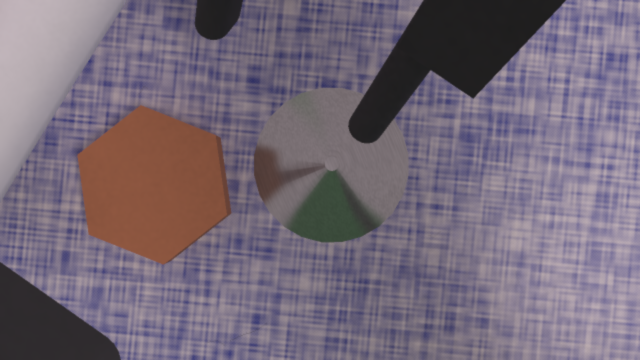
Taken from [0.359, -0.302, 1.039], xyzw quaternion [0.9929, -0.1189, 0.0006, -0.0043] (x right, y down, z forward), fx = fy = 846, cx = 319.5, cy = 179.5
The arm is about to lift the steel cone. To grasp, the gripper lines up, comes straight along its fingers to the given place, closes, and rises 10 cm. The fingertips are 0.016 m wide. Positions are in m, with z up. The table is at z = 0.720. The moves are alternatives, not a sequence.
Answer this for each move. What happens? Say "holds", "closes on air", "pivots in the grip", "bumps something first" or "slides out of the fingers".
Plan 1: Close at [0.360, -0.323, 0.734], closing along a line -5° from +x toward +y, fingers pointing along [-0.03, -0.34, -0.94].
closes on air
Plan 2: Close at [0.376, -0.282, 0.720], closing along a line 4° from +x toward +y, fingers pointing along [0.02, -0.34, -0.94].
bumps something first
